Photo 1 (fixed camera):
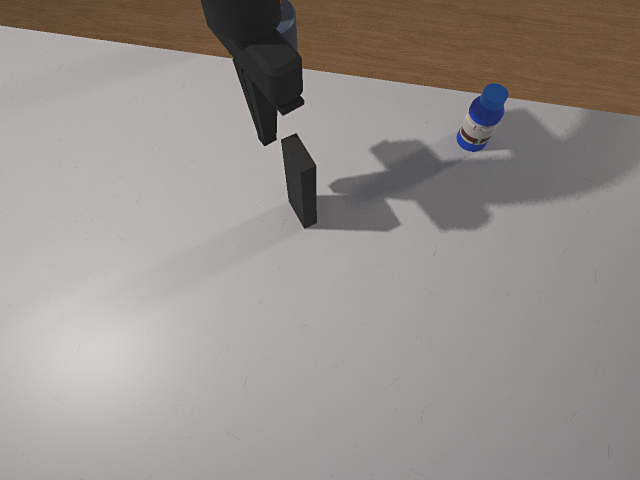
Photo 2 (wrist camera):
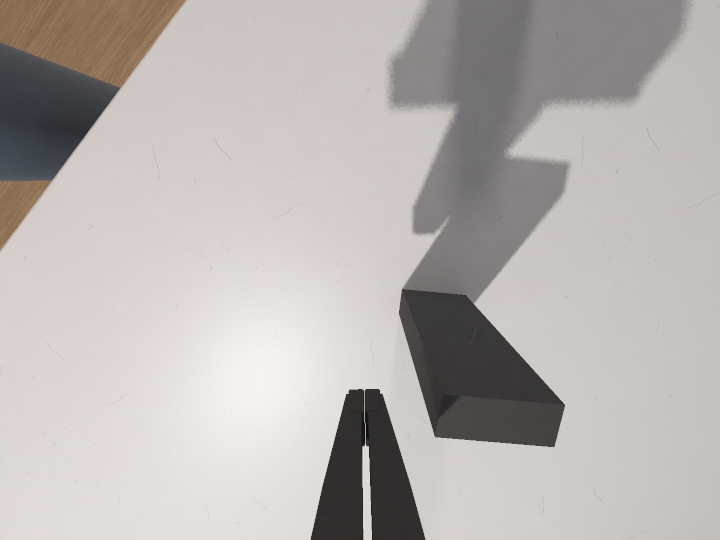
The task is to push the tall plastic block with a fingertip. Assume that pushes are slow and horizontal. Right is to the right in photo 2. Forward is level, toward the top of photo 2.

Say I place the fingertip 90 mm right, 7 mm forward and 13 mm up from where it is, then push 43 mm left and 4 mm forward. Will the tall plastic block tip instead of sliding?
Yes
